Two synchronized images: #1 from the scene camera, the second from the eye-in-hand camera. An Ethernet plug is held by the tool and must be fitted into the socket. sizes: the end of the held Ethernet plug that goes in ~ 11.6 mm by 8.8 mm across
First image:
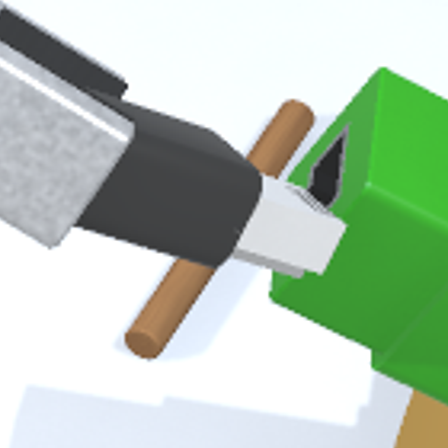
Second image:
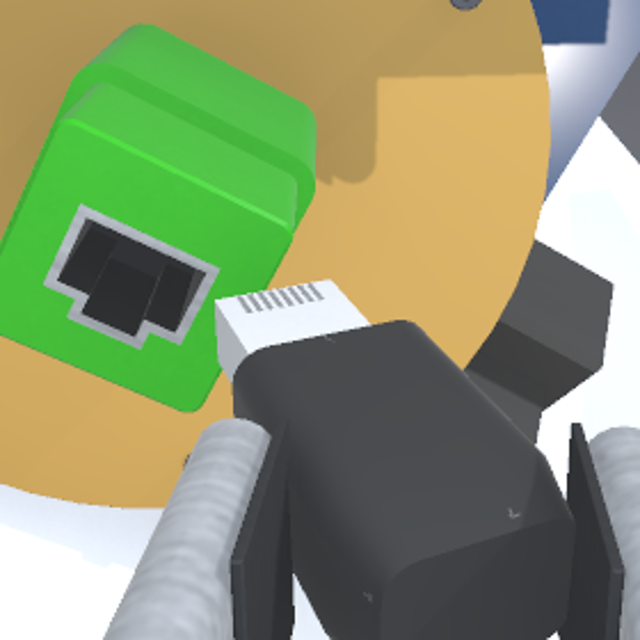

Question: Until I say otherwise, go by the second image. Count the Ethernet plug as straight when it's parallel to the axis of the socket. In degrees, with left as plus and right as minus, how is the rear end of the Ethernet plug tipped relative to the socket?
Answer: -21°
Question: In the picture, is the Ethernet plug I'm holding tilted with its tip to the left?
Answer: Yes
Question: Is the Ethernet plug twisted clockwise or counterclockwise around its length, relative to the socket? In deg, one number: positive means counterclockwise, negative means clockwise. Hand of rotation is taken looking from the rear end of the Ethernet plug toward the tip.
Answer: 29
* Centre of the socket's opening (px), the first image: (325, 181)
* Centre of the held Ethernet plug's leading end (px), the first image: (312, 230)
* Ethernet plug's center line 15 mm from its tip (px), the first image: (214, 199)
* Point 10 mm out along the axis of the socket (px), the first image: (254, 146)
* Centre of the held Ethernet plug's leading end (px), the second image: (274, 318)
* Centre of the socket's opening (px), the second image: (132, 276)
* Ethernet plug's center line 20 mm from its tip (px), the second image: (353, 427)
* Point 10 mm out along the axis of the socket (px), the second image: (112, 320)
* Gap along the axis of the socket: 2.3 mm
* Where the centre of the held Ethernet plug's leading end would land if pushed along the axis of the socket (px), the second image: (275, 308)
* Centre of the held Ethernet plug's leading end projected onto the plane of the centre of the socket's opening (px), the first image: (329, 238)
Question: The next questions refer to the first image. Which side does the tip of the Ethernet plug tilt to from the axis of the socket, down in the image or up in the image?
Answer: Up
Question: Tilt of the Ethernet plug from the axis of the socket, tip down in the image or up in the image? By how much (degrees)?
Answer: 7 degrees up
